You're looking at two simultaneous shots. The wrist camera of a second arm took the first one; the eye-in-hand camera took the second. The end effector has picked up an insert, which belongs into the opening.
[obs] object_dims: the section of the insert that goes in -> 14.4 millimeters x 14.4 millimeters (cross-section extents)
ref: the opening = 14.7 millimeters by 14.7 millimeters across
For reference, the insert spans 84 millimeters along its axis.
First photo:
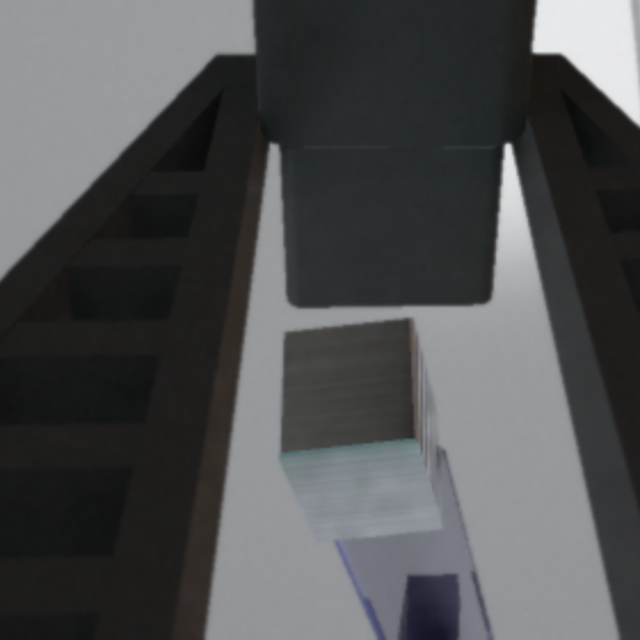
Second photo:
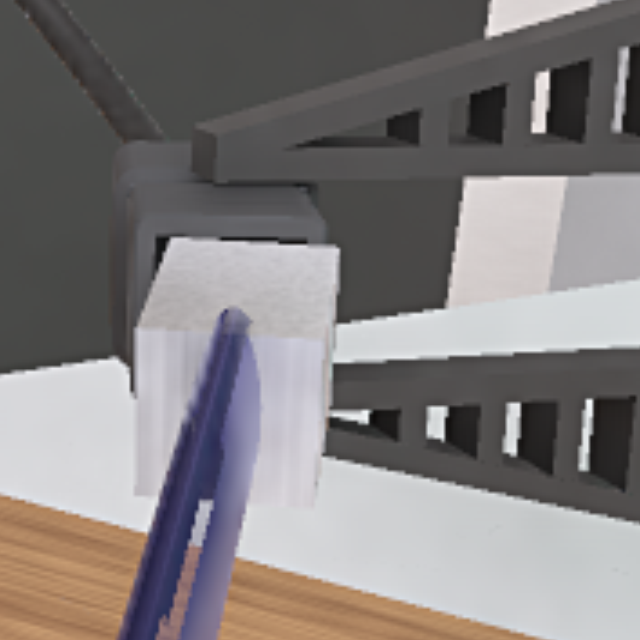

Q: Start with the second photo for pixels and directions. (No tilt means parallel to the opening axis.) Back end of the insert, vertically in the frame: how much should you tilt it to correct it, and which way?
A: 9°, up
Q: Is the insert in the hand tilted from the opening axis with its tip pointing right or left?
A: Right
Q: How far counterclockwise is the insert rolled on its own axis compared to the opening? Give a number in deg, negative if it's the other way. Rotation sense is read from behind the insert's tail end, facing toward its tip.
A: 0
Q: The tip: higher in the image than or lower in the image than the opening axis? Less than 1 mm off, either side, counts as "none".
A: Higher
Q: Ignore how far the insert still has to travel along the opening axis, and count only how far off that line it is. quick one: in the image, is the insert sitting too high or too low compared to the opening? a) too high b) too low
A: a
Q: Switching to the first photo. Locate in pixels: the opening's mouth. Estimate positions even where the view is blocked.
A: (388, 232)
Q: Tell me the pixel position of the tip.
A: (347, 383)
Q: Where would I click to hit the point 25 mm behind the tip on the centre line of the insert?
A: (382, 484)
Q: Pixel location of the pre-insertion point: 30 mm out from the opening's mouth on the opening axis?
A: (385, 425)
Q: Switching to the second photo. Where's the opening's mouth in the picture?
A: (228, 312)
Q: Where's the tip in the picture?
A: (252, 318)
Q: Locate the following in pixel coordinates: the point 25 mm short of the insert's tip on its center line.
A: (222, 435)
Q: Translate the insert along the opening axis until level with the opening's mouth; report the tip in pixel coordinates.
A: (235, 271)
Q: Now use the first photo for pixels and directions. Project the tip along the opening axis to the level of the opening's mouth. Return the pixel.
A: (345, 237)
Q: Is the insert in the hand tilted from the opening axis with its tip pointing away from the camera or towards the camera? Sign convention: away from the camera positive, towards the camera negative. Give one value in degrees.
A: -9
